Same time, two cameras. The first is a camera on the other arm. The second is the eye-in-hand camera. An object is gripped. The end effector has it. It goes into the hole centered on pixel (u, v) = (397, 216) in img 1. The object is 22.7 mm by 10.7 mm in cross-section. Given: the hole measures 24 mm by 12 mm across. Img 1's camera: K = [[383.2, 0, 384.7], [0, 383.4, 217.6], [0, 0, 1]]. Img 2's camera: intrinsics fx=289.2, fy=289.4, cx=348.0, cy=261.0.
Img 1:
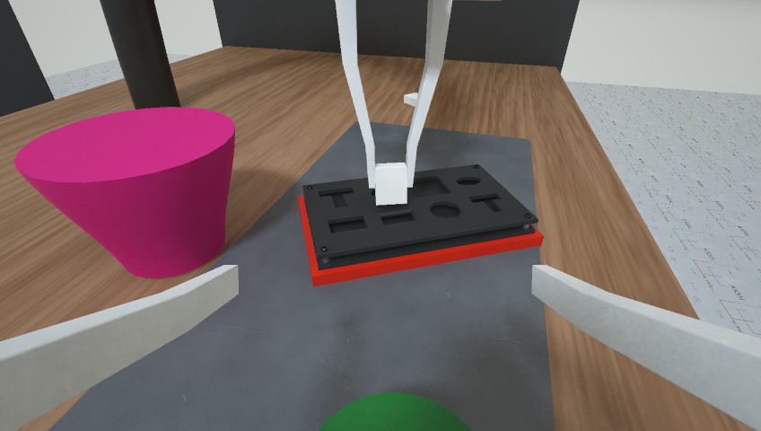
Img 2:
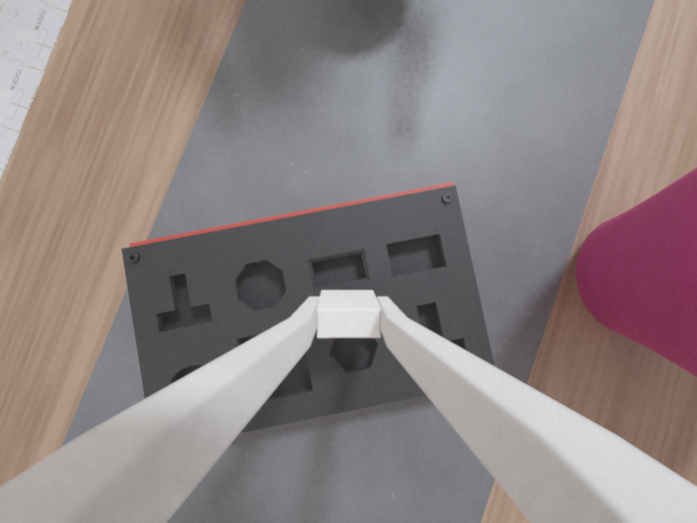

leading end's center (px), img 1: (390, 202)
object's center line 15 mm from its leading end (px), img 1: (390, 183)
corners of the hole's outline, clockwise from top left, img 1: (379, 214), (410, 210), (416, 218), (384, 223)
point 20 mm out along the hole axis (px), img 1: (398, 192)
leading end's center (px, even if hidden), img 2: (347, 301)
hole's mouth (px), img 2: (338, 270)
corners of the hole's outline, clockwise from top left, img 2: (311, 262), (361, 252), (366, 278), (315, 287)
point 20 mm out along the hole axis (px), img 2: (337, 269)
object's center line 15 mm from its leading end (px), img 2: (348, 311)
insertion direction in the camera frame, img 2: [-0.01, 0.05, 1.00]
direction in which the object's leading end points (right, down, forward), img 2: [-0.03, -0.14, 0.99]
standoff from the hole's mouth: 3.6 mm
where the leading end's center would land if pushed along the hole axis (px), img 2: (347, 300)
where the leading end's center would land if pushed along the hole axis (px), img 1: (390, 206)
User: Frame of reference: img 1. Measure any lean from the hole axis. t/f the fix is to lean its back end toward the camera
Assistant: true
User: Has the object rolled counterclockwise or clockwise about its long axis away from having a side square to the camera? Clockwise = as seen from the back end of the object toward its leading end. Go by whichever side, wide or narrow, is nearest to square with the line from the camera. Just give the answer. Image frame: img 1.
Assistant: counterclockwise
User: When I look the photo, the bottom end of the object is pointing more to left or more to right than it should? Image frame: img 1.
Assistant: right
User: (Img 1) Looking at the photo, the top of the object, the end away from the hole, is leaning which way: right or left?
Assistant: left
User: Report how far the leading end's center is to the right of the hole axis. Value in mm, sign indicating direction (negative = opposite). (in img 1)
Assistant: -5.5
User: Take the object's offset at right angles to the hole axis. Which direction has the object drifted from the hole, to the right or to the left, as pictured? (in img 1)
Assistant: It has drifted to the left.
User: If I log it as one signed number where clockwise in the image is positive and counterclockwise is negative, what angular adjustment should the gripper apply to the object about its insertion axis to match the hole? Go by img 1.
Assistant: -11°
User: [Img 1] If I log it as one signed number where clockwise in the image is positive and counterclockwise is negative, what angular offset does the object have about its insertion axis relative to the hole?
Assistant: 11°
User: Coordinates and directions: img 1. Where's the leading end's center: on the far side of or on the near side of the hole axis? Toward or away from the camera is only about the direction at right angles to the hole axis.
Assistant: far side
